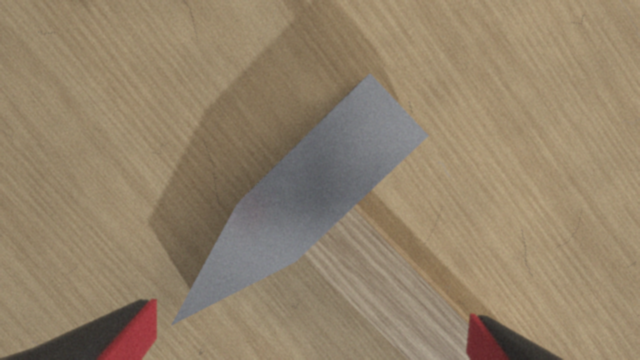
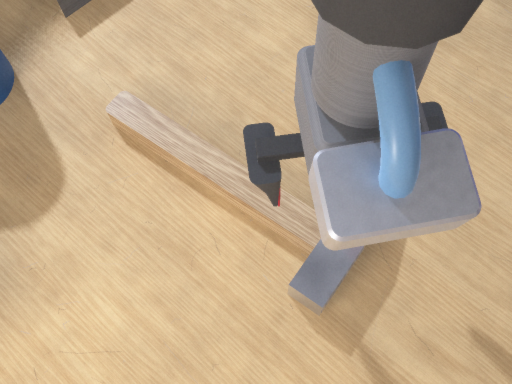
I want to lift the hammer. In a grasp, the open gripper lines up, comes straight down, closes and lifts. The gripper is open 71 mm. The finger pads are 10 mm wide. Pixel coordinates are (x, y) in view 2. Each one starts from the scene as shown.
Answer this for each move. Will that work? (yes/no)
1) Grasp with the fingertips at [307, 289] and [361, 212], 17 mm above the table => no
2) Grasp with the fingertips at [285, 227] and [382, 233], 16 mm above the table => no
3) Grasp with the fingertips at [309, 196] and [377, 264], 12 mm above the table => yes
